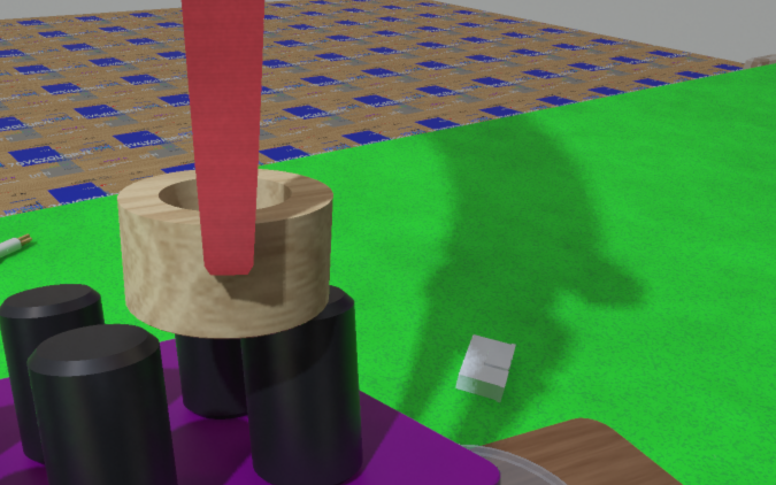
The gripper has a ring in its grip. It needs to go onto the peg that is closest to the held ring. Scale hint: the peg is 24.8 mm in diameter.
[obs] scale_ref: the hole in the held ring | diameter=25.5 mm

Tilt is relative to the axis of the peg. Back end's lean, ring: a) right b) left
a

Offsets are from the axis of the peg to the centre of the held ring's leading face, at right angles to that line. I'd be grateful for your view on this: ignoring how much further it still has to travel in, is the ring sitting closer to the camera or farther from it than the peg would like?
closer

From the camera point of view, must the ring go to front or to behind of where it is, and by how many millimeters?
To behind, 6 mm

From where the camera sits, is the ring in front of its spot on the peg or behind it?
in front

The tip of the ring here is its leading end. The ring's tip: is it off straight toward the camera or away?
Away, by 8°.

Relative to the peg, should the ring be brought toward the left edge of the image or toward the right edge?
It should be brought toward the right edge.

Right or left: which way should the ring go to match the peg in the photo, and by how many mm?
Right, 14 mm
